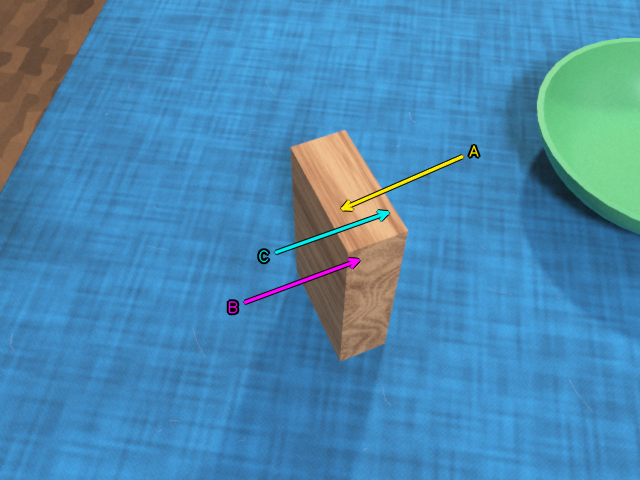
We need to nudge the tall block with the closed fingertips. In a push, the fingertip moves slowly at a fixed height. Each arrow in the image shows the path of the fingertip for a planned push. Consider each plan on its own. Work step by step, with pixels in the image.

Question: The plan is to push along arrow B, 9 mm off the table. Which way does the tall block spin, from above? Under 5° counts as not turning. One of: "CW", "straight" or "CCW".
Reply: Center of mass: (342, 255)
Path: (245, 302) to (358, 260)
Looking along the push, its line passes 14 mm left of the center of mass.
Pushing on the left turns it clockwise.
Answer: CW

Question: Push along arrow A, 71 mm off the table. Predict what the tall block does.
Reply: Center of mass: (342, 255)
Path: (461, 156) to (342, 208)
The push is 71 mm up, and the edge of the base is 11 mm past the center of mass.
Tipping takes table friction over about 0.2, and most tables have more.
Answer: It starts to tip over.
